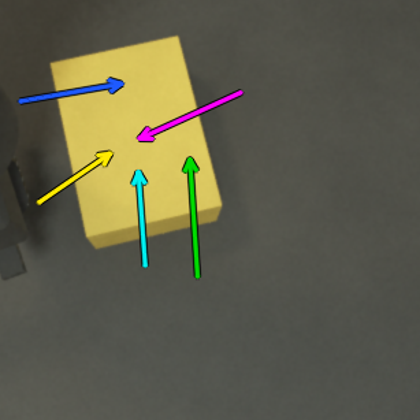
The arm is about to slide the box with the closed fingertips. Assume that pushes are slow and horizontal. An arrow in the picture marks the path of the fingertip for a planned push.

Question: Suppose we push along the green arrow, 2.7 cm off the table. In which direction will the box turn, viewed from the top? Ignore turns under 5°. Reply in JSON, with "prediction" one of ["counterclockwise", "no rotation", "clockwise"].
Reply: {"prediction": "counterclockwise"}
